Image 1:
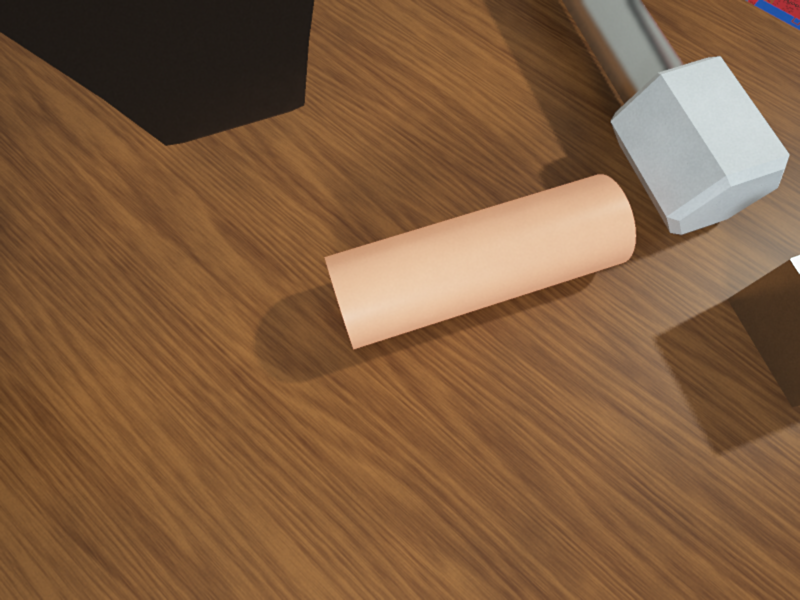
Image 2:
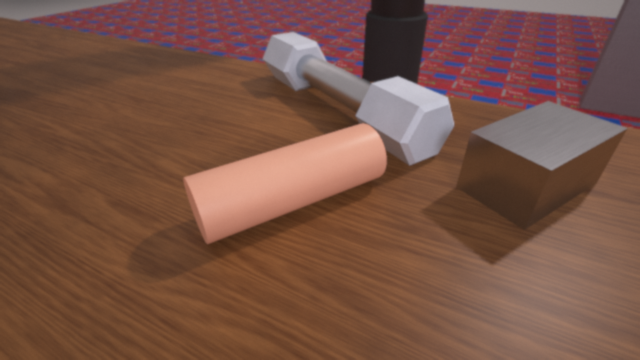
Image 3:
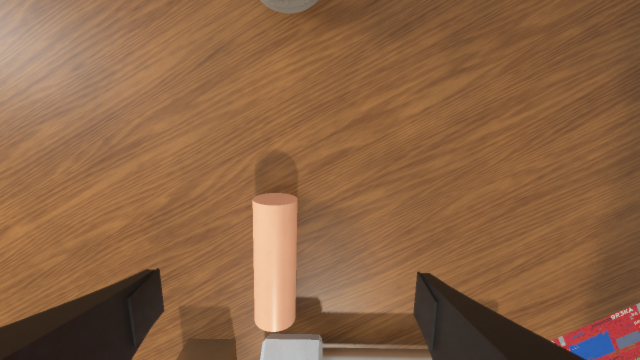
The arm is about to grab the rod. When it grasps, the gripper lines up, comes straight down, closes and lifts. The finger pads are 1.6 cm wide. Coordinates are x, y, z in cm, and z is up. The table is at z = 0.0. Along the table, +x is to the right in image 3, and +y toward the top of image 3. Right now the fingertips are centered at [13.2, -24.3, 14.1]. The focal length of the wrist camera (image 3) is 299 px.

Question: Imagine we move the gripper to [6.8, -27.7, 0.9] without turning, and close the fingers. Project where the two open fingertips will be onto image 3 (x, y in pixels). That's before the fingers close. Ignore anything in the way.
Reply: [172, 232] and [279, 234]

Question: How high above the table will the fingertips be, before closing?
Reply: 0.9 cm

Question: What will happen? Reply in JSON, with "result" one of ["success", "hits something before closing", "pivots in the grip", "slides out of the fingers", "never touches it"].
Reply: {"result": "hits something before closing"}
